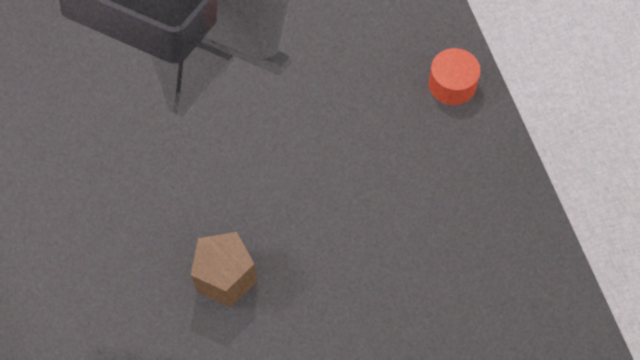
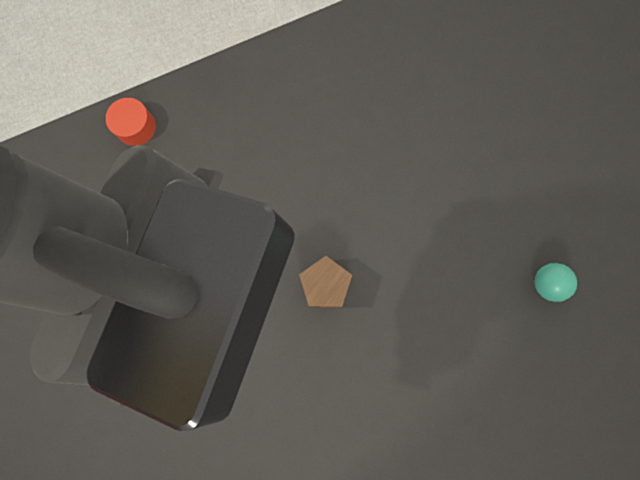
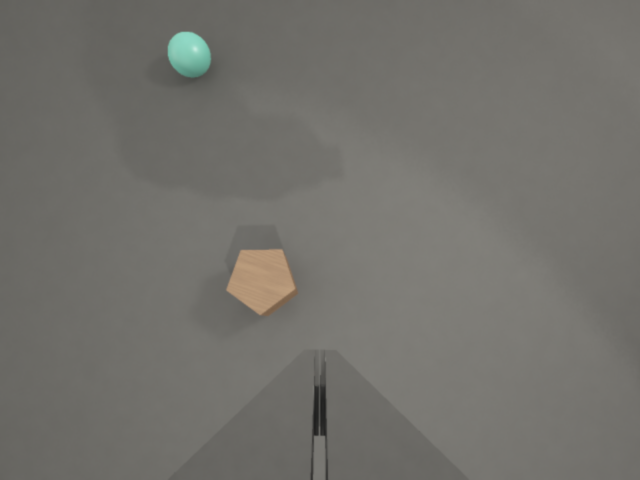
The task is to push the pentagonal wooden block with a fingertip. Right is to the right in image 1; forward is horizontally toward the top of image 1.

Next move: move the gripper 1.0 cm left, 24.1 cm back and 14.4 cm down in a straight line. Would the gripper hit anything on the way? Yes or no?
Yes
